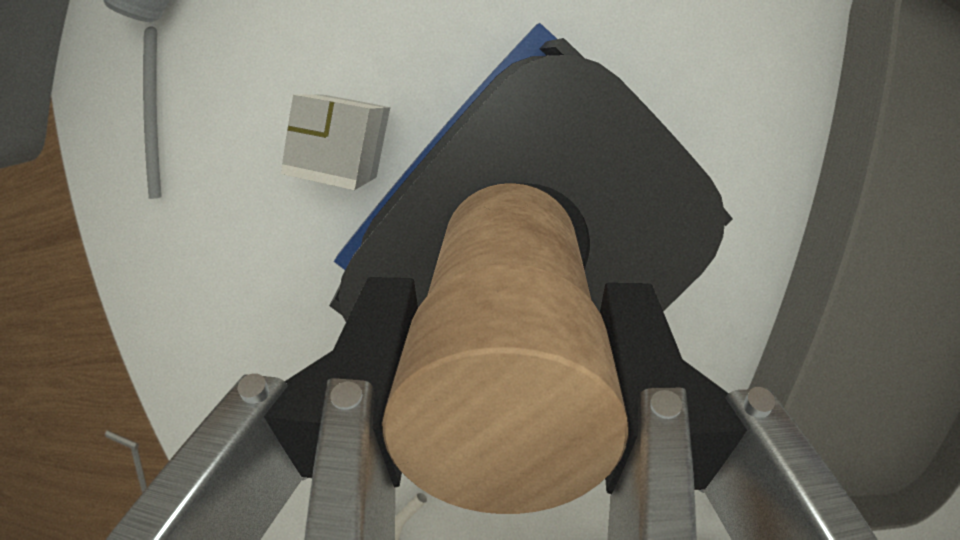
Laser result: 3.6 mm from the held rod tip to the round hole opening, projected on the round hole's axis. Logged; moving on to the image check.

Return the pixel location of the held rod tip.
(510, 245)
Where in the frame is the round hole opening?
(523, 249)
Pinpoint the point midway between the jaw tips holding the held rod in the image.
(508, 318)
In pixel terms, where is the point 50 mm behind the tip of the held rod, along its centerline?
(506, 382)
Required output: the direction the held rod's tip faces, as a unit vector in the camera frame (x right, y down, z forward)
[0.06, -0.48, 0.88]
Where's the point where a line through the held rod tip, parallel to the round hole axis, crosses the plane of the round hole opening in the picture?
(509, 240)
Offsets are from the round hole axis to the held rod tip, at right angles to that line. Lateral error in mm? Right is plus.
-3 mm
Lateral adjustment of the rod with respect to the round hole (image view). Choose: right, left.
Right
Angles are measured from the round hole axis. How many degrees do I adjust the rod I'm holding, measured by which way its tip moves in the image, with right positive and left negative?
-6.3°
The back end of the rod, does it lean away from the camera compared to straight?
Yes
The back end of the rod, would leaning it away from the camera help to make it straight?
No
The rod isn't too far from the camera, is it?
No, it isn't.
